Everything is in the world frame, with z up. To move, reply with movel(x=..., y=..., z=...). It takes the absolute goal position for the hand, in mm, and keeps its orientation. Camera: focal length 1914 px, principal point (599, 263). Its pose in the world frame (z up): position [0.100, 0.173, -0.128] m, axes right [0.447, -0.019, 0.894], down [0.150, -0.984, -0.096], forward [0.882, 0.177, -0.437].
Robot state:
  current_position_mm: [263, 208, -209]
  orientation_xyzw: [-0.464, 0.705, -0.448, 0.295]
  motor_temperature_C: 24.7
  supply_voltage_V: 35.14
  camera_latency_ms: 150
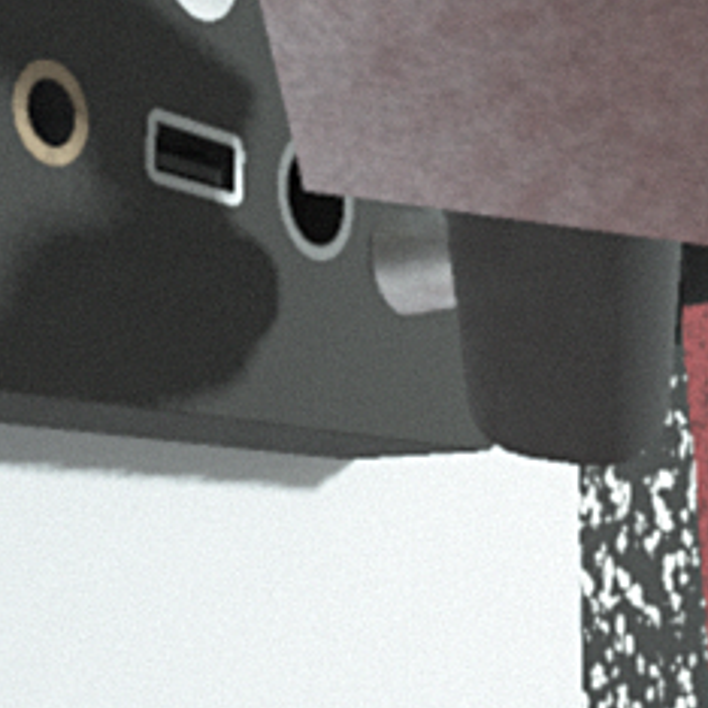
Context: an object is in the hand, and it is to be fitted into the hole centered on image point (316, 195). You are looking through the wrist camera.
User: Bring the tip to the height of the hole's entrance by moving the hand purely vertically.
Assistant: movel(x=263, y=208, z=-221)
